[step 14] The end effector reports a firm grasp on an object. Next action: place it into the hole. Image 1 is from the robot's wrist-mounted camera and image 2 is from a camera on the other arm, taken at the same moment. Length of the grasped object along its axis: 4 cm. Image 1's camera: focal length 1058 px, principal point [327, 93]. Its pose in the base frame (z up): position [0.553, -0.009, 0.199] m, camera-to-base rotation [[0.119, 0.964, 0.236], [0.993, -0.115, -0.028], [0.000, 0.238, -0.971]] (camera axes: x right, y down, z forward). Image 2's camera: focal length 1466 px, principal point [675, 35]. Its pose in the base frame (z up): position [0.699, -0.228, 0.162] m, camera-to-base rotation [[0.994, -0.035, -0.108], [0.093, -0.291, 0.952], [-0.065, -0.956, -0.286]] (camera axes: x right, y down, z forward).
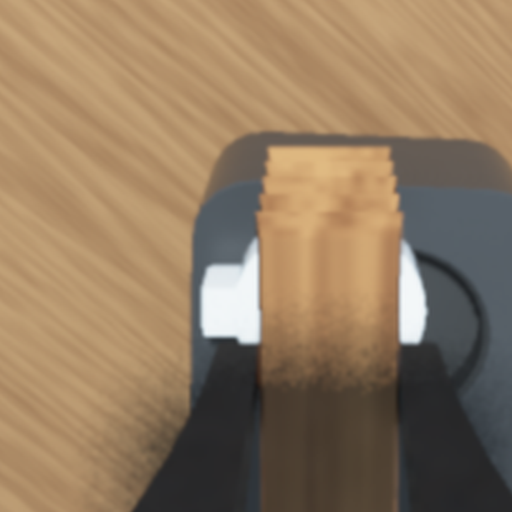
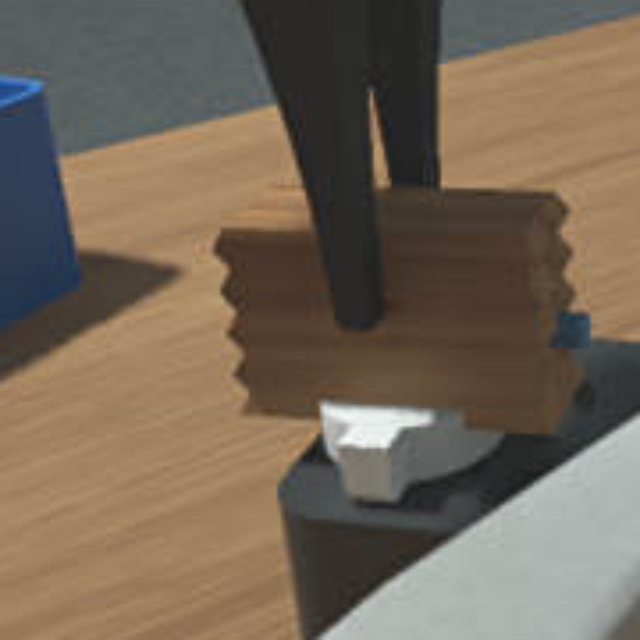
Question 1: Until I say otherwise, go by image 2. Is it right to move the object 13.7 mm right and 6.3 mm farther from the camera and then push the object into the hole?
No. Turn the object 2° clockwise, as seen from its tail end. Then make that move, and push it straight in.
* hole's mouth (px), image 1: [393, 337]
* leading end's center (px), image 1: [329, 286]
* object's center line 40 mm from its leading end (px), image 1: [329, 410]
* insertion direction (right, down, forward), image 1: [0.00, -0.24, 0.97]
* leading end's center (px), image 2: [419, 431]
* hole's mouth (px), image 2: [498, 403]
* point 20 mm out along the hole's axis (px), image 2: [486, 299]
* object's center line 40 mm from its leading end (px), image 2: [390, 211]
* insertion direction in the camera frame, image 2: [0.06, 0.96, 0.29]
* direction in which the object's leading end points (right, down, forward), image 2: [0.06, 0.96, 0.29]
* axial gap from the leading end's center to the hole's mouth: 0.9 mm
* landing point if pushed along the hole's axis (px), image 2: [420, 436]
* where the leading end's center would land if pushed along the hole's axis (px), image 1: [329, 284]
